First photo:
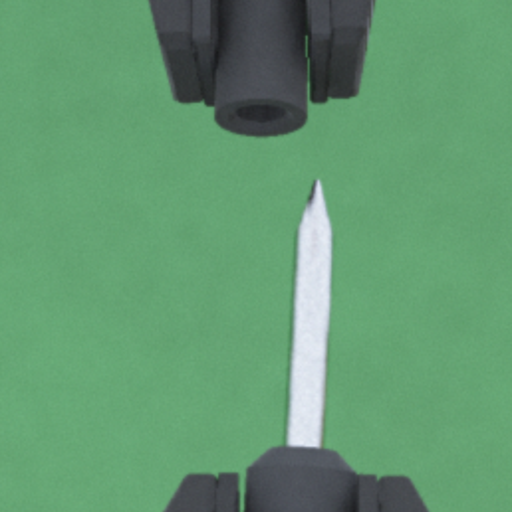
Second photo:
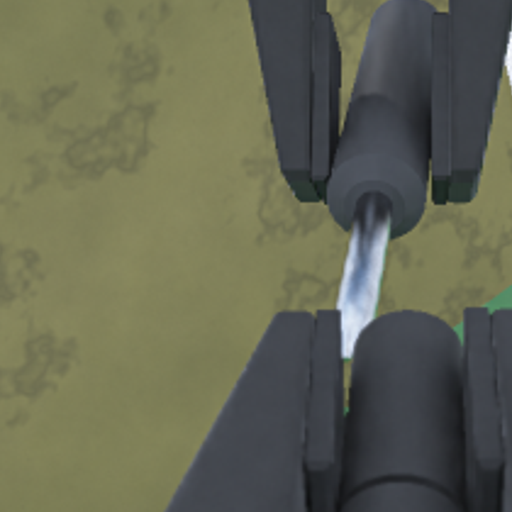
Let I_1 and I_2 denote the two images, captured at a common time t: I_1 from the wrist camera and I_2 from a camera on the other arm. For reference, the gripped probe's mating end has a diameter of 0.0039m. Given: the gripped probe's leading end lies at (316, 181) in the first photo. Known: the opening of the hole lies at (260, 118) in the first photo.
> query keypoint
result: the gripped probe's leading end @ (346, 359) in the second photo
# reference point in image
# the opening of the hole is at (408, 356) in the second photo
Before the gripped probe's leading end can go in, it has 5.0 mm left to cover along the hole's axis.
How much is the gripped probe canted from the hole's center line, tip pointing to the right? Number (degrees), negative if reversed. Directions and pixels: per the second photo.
-3
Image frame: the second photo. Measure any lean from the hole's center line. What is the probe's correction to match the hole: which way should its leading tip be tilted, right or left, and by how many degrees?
Right, 3 degrees
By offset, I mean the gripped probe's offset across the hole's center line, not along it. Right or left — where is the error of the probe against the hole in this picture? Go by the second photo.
Left
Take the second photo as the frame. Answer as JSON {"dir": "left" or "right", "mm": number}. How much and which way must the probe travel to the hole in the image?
{"dir": "right", "mm": 5.1}
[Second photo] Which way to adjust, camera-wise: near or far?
Near.
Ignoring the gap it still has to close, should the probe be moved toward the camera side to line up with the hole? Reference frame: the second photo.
Yes
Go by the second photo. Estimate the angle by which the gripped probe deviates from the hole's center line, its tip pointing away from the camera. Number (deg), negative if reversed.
0
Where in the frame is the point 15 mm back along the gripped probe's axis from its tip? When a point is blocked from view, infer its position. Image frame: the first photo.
(309, 327)
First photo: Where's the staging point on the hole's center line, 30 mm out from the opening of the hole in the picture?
(256, 424)
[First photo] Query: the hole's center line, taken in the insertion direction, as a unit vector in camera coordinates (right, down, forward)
[0.02, -1.00, 0.07]
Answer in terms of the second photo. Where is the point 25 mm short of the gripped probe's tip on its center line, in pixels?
(372, 216)
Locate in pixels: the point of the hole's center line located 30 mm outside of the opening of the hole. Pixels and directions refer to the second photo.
(415, 183)
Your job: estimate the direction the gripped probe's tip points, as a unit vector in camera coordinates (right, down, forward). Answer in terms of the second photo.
[-0.09, 0.57, -0.82]
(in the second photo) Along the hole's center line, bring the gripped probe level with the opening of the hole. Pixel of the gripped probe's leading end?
(342, 395)
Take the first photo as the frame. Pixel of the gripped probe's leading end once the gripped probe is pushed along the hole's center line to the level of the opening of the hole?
(316, 135)
